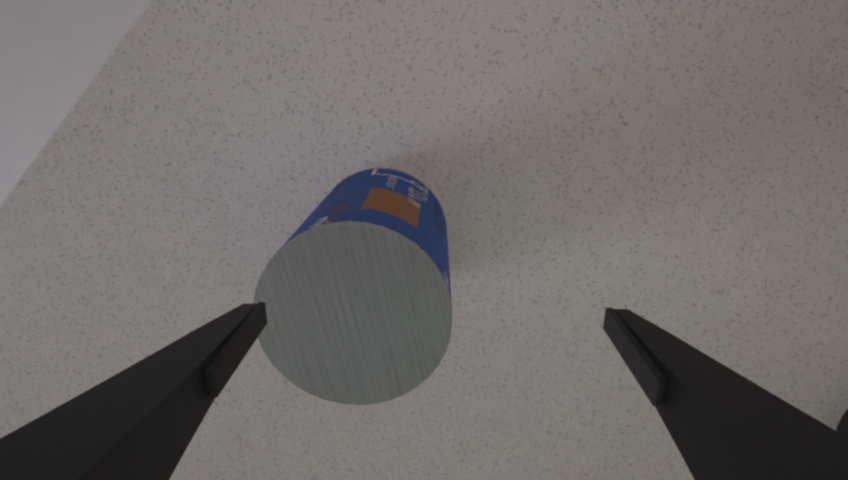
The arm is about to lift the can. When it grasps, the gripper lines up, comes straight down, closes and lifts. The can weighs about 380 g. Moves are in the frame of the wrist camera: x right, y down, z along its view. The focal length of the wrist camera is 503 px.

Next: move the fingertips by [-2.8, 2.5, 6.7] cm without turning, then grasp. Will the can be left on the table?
Yes.

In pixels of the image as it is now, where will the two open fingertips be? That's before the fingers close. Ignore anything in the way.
[251, 348] and [483, 352]

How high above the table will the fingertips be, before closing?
8.7 cm

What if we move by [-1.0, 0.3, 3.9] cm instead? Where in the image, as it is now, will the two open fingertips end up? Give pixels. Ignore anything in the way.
[271, 306] and [538, 310]

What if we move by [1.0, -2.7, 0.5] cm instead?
[303, 222] and [630, 225]
